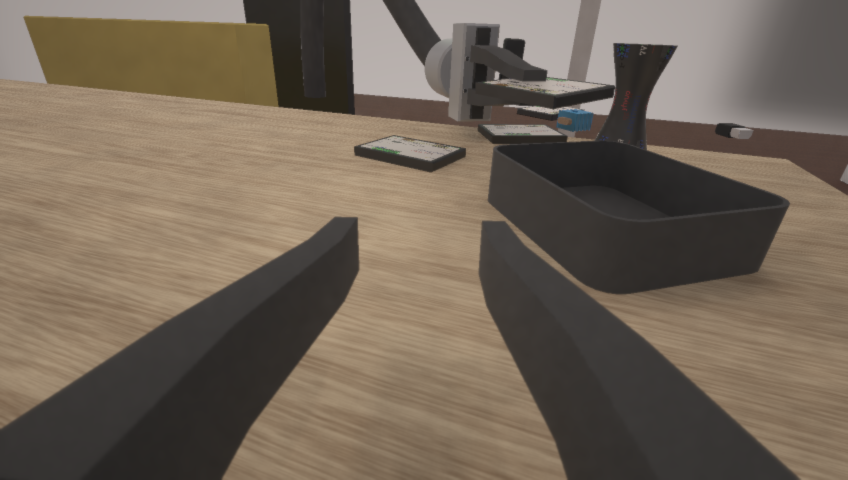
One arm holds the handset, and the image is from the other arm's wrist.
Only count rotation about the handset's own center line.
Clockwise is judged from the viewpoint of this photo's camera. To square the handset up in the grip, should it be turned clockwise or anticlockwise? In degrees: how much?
Clockwise, 4°
